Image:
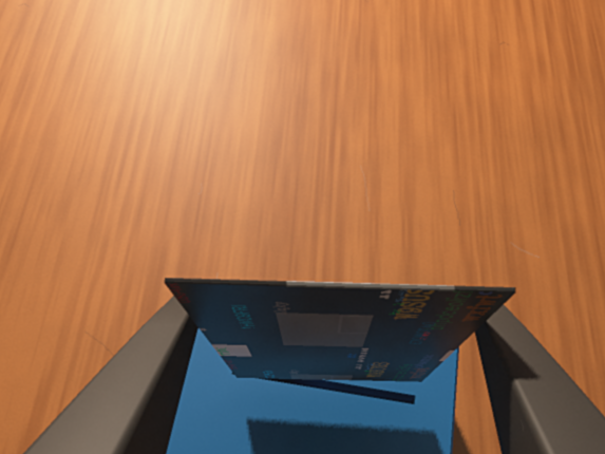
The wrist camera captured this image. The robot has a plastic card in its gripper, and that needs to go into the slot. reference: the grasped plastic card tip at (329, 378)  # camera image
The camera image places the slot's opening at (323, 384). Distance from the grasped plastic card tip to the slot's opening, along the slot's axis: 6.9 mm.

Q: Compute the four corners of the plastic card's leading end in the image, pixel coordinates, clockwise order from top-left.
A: (241, 374), (416, 378), (416, 382), (241, 378)

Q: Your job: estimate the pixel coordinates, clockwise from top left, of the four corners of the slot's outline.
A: (233, 365), (415, 395), (414, 404), (231, 374)

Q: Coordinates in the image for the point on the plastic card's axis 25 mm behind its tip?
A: (331, 361)

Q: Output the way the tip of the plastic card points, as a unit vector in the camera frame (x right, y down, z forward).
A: [-0.04, 0.30, 0.95]

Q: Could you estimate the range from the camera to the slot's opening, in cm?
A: 18.0 cm

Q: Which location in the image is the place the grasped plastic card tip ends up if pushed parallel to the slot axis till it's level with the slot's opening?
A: (328, 385)

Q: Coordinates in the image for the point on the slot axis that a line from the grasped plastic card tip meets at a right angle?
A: (324, 377)

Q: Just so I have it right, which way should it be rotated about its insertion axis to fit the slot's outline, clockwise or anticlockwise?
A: Clockwise

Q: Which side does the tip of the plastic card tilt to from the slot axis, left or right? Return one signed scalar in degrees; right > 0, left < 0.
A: +0.4

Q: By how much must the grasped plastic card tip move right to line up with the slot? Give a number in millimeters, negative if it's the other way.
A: -1.5

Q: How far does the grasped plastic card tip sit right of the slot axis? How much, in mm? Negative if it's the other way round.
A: +1.5

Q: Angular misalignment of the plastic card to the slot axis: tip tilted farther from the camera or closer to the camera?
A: Farther

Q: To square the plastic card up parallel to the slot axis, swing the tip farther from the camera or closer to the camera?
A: Closer
